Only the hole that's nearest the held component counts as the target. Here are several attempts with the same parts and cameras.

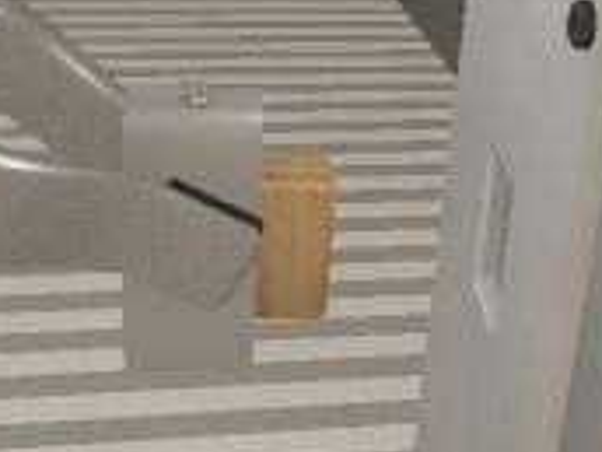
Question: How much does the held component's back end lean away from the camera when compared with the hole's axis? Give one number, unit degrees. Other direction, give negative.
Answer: 0
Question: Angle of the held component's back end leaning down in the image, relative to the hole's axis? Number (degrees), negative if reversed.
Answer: 0
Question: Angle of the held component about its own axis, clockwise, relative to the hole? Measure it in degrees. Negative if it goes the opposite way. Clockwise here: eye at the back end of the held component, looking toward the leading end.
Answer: 0

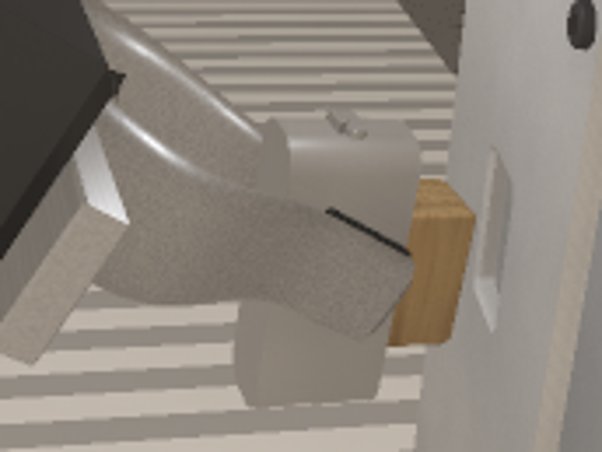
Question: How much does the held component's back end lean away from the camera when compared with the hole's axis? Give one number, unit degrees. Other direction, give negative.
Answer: -13
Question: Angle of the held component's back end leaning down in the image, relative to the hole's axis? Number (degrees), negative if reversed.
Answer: 2
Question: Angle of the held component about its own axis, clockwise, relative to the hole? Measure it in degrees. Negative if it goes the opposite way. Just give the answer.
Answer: -1

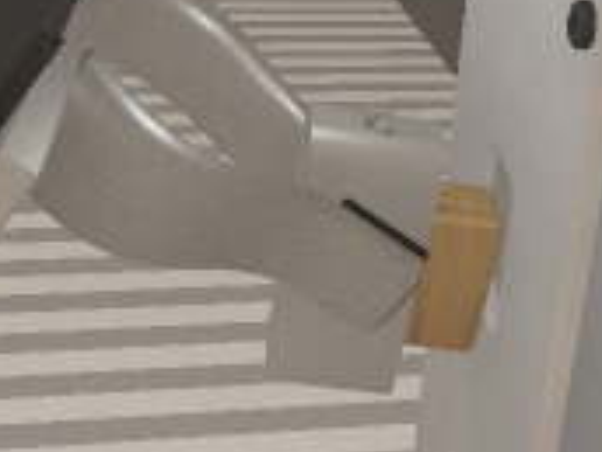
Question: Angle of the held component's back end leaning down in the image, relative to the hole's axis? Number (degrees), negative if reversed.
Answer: -6
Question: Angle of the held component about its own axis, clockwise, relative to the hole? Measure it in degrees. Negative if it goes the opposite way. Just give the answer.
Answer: 2

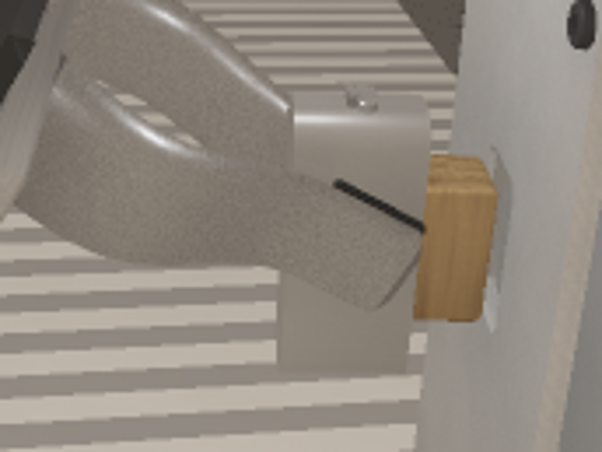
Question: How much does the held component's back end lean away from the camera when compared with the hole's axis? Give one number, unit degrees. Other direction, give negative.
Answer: 0
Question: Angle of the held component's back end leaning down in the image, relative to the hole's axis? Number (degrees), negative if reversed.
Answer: 0
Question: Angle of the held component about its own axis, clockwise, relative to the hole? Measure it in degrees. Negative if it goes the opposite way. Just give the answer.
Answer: 0

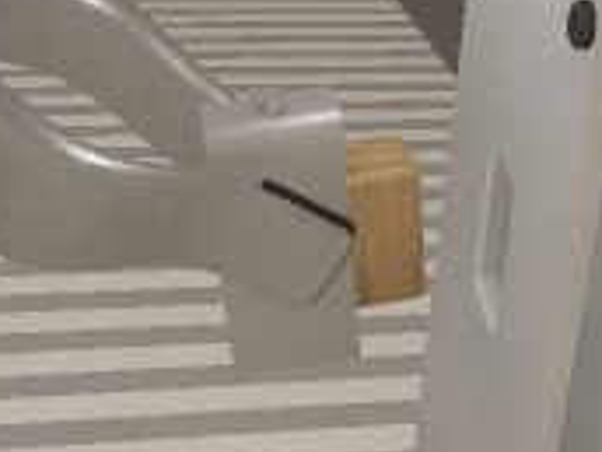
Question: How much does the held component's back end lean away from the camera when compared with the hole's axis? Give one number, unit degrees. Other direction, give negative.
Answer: 0
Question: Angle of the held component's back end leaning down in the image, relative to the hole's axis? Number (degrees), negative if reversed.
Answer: 10
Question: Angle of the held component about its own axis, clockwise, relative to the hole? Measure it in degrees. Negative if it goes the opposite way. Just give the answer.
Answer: 2

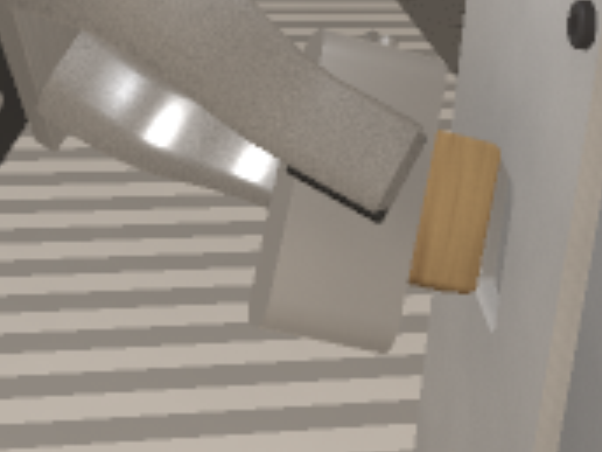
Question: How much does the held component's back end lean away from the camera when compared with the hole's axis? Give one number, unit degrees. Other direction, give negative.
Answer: -8
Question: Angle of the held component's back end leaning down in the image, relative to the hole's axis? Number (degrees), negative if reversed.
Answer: -12
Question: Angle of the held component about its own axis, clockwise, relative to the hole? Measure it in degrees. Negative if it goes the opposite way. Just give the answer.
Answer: -31

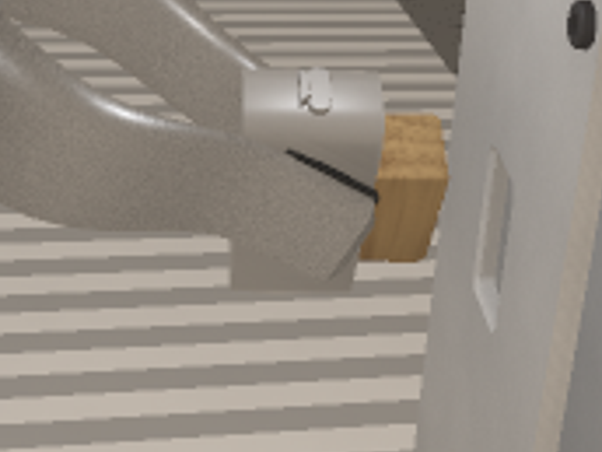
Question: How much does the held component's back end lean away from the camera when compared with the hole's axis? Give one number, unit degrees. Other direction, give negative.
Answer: 0
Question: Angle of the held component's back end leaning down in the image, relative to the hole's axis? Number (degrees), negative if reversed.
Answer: 0
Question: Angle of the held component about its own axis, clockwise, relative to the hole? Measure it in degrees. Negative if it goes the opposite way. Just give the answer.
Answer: 27

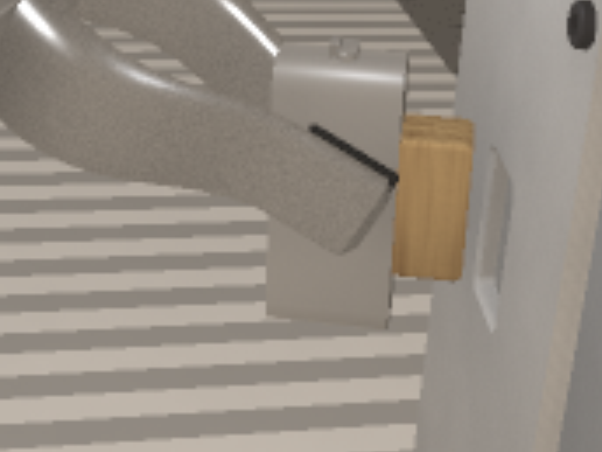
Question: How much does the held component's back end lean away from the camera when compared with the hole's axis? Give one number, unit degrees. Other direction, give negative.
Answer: 12
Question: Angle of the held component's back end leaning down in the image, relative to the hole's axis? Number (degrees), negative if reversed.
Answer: -5
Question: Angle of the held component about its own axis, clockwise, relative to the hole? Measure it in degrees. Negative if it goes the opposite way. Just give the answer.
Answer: -3
